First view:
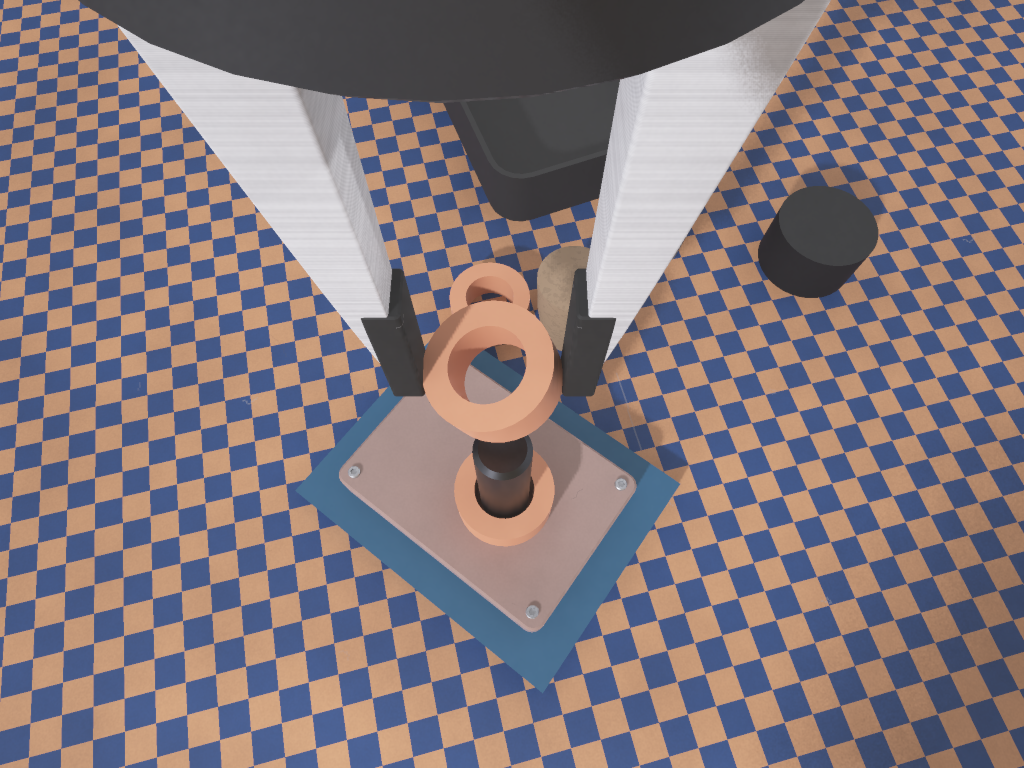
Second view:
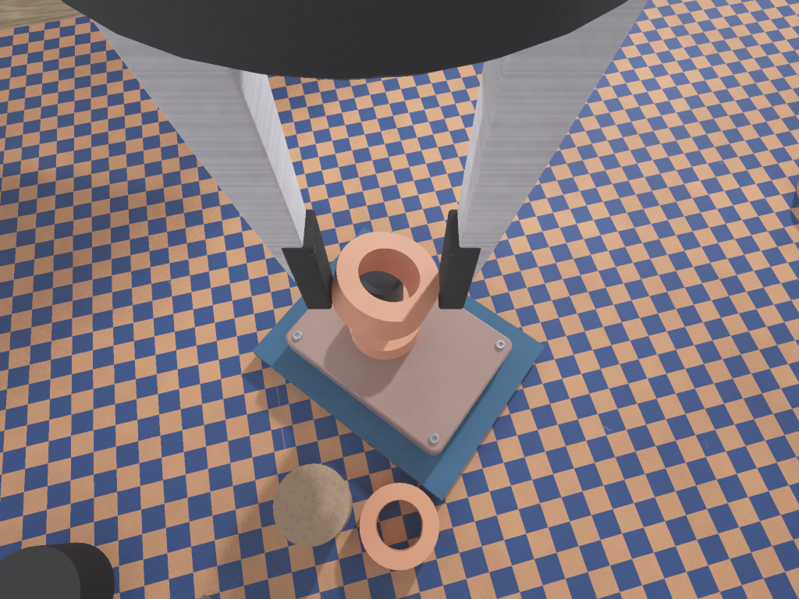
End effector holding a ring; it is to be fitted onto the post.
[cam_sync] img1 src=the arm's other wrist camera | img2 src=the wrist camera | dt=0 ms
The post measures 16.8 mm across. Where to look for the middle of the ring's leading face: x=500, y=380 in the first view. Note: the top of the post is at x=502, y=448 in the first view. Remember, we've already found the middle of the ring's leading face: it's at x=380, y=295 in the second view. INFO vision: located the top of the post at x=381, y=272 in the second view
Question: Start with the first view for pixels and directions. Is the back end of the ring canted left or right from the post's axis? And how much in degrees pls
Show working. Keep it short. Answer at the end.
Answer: Leading end at x=500, y=380
10 mm back along its center line: x=490, y=368
If it were straight, that would be at x=500, y=364
The difference has a component of 9.8 px left
At about 3.99 px/mm, that's 9.8 / 3.99 = 2.5 mm
Its back end leans asin(2.5 / 10) = 14° that way, so its leading end points right
Answer: Left, 14°

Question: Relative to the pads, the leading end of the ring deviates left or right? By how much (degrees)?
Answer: Right, 14°

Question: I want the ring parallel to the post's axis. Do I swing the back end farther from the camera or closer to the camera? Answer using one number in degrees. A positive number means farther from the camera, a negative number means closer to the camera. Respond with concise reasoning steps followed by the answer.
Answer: Leading end at x=500, y=380
10 mm back along its center line: x=490, y=368
If it were straight, that would be at x=500, y=364
The difference has a component of 3.9 px closer to the camera
At about 3.62 px/mm, that's 3.9 / 3.62 = 1.1 mm
Its back end leans asin(1.1 / 10) = 6° that way, so its leading end points farther from the camera
Answer: 6

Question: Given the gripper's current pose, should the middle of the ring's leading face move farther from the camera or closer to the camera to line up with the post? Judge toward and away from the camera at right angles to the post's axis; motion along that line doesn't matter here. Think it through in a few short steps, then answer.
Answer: The first view: leading end at x=500, y=380, post at x=502, y=448
The second view: leading end at x=380, y=295, post at x=381, y=272
Let g be the gap along the axis, d the offset away from the first view's camera, and s the offset to the right in the first view
s ≈ 0.3 mm
In the first view it looks 18.1 mm out along the axis: 0.3 g + 0.95 d = 18.1
In the second view it looks -8.0 mm out along the axis: 0.45 g - 0.89 d + 0.03 s = -8.0
Solving: g = 12.2 mm, d = 15.2 mm
Answer: Closer
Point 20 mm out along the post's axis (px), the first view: x=501, y=423
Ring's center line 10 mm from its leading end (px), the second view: x=386, y=280
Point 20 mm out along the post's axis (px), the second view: x=379, y=245
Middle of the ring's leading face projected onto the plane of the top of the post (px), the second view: x=381, y=309
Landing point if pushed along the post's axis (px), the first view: x=501, y=397
